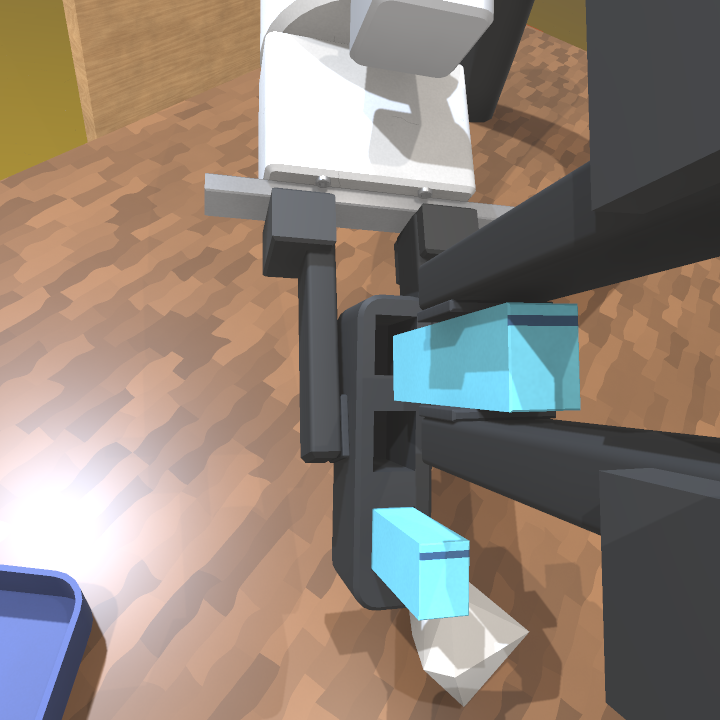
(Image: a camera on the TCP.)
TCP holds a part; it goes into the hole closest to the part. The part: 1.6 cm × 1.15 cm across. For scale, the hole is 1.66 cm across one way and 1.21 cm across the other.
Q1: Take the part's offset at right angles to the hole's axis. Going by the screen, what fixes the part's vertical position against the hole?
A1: Bring it higher
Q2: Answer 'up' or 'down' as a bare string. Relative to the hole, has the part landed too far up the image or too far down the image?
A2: down
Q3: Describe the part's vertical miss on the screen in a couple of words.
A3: Too far down
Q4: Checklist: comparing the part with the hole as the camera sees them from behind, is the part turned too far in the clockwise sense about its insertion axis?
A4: No
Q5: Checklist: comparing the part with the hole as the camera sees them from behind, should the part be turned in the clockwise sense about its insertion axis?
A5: Yes
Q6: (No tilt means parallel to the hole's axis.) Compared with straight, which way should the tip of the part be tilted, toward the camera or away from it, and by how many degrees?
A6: Toward the camera, 2°
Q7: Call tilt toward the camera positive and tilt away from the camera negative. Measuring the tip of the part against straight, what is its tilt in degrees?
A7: -2°
